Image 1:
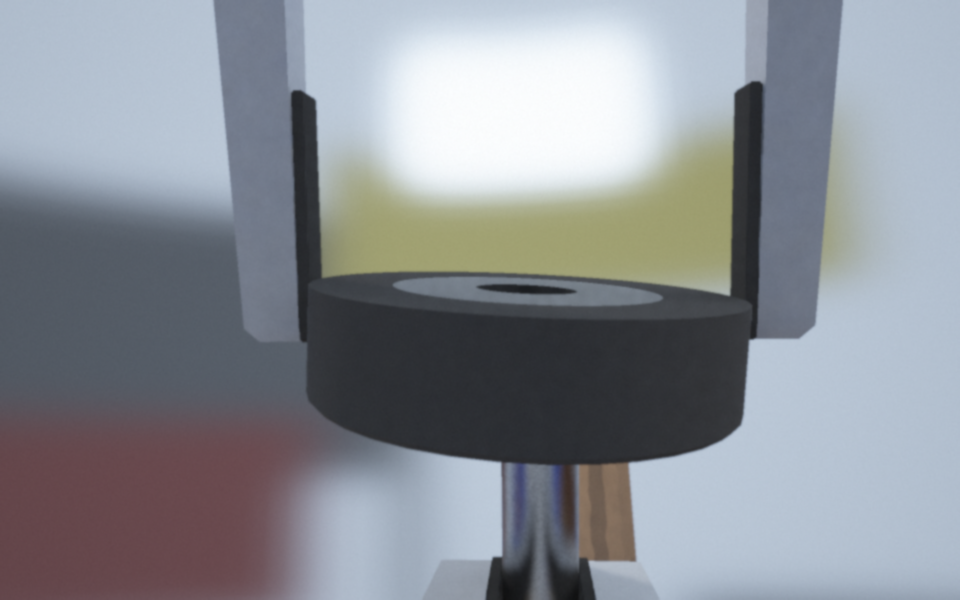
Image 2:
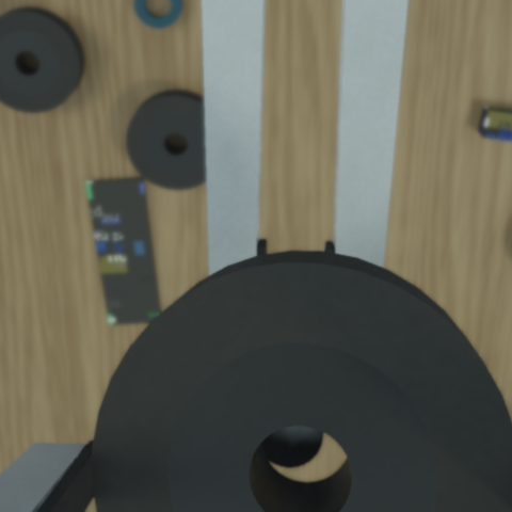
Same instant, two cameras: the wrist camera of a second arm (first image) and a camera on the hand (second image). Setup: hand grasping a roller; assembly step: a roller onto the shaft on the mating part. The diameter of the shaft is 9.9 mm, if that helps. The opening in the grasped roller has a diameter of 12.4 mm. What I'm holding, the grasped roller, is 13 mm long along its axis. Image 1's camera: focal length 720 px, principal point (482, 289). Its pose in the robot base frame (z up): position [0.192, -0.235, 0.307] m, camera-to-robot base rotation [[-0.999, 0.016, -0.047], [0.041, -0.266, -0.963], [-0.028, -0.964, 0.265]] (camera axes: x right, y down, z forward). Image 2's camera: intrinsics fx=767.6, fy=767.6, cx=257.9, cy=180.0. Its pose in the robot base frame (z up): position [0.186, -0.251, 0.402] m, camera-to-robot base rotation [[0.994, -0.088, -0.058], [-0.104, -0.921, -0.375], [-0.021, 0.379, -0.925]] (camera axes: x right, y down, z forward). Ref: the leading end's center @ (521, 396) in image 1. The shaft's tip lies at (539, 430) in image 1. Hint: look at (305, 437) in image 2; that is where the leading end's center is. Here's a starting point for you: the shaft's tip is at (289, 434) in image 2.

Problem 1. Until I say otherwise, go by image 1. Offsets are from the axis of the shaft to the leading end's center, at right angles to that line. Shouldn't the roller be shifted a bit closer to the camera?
No
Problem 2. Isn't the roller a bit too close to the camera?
Yes
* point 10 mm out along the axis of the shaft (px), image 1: (539, 352)
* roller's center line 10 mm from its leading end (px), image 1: (525, 316)
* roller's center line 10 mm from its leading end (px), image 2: (301, 465)
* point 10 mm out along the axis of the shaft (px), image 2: (288, 461)
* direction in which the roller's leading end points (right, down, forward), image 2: [0.11, -0.03, 0.99]
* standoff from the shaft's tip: 4.8 mm
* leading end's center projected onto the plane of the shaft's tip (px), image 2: (305, 424)
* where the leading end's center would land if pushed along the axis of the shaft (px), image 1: (521, 434)
